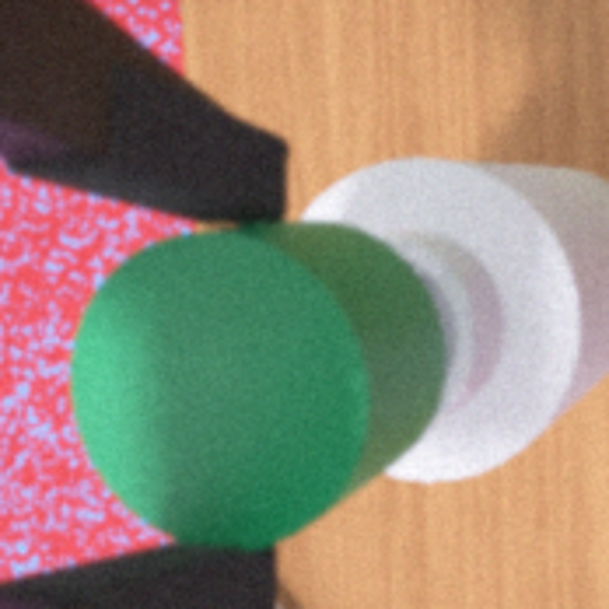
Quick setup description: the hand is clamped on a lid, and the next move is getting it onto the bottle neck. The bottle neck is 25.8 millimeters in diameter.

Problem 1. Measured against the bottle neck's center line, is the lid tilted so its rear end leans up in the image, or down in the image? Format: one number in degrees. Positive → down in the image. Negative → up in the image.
1
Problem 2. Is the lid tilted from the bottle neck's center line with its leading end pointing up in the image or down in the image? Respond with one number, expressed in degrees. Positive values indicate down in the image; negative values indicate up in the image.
-1
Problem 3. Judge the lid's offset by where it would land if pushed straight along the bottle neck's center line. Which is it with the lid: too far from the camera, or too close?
Too far from the camera, 1.1 mm.
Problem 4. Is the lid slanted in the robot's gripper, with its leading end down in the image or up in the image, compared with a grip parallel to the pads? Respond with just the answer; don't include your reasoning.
Up
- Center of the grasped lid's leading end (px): x=318, y=354
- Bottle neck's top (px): x=376, y=336
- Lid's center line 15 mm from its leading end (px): x=257, y=377
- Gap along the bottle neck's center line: 15.1 mm
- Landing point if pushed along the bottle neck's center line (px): x=367, y=337
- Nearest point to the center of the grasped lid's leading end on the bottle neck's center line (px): x=327, y=353
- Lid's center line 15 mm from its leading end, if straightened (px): x=257, y=374
